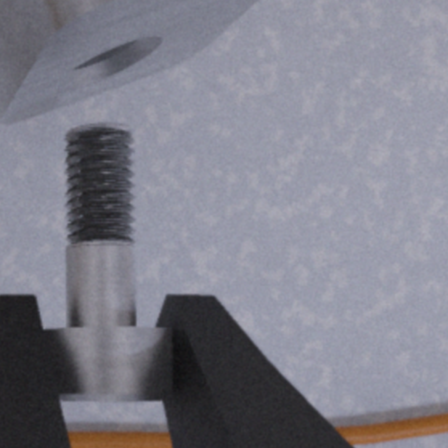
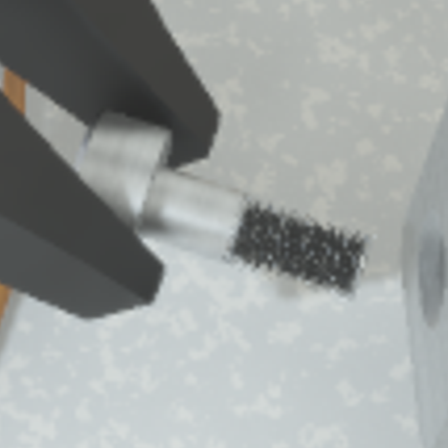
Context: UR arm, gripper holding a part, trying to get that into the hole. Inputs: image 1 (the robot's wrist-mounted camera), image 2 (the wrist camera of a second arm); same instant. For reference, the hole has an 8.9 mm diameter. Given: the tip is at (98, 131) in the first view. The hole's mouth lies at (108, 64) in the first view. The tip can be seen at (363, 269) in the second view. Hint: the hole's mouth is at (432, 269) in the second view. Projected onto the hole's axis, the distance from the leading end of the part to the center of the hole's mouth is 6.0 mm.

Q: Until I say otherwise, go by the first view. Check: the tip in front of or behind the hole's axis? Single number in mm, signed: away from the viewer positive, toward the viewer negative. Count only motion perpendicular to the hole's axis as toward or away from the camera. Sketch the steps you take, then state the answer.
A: The first view: tip at (98, 131), hole at (108, 64)
The second view: tip at (363, 269), hole at (432, 269)
Let g be the gap along the axis, d the offset away from the first view's camera, and s the offset to the right in the first view
s ≈ -3.5 mm
In the first view it looks 6.5 mm out along the axis: 0.98 g + 0.22 d = 6.5
In the second view it looks 0.1 mm across the axis (down is positive): 0.78 d + 0.63 s = 0.1
Solving: g = 6.0 mm, d = 3.0 mm
=> +3.0
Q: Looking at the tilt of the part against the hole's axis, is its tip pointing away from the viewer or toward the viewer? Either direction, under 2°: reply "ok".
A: Away
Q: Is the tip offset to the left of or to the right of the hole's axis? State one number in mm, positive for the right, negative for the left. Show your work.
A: Tip at (98, 131), hole at (108, 64)
Gap along the axis ≈ 6.0 mm
Pushed straight in, it lands at (80, 83)
Its miss has a component of 32.9 px to the left
Scale that way ≈ 9.42 px/mm
Offset = 32.9 / 9.42 = 3.5 mm
=> -3.5
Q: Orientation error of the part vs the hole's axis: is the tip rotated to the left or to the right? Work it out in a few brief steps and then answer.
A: Tip at (98, 131)
30 mm back along its center line: (101, 394)
If it were straight, that would be at (193, 378)
The difference has a component of 89.1 px to the left
At about 9.16 px/mm, that's 89.1 / 9.16 = 9.7 mm
Its tail end leans asin(9.7 / 30) = 19° that way, so its tip points to the right
=> Right
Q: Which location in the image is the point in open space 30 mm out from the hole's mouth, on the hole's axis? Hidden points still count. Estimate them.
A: (206, 319)
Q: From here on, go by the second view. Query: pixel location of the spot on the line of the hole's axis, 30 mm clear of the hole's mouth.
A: (131, 264)
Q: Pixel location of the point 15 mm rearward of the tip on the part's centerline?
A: (221, 223)
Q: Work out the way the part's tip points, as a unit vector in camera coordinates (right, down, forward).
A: [0.93, 0.30, -0.20]
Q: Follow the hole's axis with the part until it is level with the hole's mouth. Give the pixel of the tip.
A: (422, 270)
